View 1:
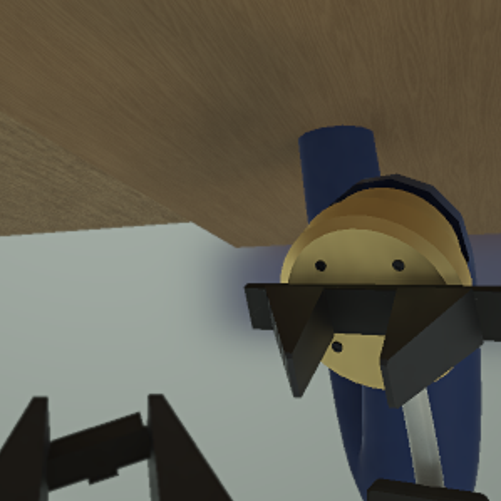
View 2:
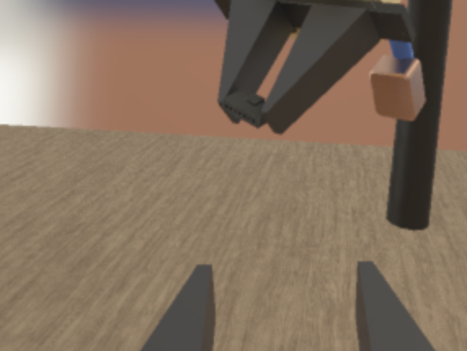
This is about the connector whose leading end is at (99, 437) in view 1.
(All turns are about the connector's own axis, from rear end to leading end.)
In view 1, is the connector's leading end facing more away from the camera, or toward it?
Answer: Away

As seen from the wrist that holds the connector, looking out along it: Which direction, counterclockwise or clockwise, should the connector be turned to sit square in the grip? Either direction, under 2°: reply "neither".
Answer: Clockwise

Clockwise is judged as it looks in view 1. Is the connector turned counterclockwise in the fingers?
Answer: Yes

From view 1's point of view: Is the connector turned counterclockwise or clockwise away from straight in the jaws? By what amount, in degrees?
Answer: Counterclockwise, 16°

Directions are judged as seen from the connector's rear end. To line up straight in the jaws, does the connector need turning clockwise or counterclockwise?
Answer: Clockwise
